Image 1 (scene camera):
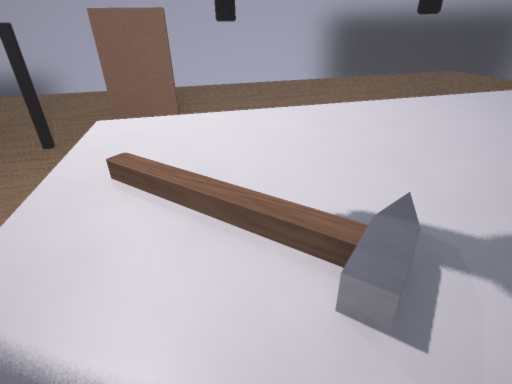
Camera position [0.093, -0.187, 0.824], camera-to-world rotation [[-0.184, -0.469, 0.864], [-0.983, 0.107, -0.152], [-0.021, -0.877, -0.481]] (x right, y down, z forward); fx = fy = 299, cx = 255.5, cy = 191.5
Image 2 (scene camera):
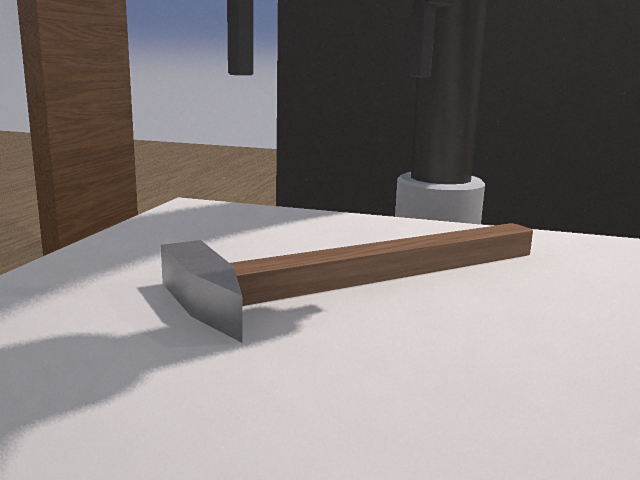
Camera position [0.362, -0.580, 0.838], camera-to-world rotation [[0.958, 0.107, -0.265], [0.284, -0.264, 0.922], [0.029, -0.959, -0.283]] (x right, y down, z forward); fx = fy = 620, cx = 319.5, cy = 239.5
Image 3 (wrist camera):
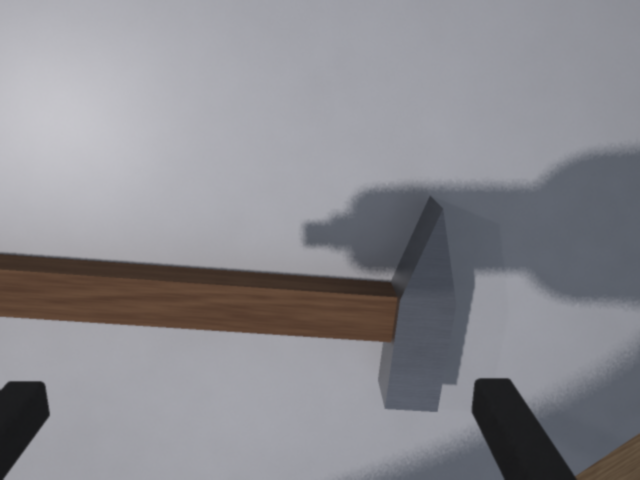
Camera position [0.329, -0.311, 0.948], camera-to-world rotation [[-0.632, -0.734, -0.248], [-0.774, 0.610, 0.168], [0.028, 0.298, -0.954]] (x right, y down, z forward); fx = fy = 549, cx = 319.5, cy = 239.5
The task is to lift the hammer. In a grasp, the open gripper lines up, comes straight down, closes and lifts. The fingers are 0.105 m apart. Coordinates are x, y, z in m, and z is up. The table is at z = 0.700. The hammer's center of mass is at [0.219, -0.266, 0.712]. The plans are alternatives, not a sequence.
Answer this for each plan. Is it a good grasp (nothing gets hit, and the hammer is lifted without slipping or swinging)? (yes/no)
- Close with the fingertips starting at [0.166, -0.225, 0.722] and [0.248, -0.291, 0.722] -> no
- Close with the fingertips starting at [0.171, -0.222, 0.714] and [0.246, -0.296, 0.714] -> yes
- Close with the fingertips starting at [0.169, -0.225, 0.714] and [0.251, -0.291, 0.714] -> yes
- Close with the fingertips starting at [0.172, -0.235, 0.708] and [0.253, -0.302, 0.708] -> yes
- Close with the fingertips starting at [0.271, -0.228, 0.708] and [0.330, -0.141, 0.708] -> no
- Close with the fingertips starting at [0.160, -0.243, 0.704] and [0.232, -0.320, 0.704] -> no
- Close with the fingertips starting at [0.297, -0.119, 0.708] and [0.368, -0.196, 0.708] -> no
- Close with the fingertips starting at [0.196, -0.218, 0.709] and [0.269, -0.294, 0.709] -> yes
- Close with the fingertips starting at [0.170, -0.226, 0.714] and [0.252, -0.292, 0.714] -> yes
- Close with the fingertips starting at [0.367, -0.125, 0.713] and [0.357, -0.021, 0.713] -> no
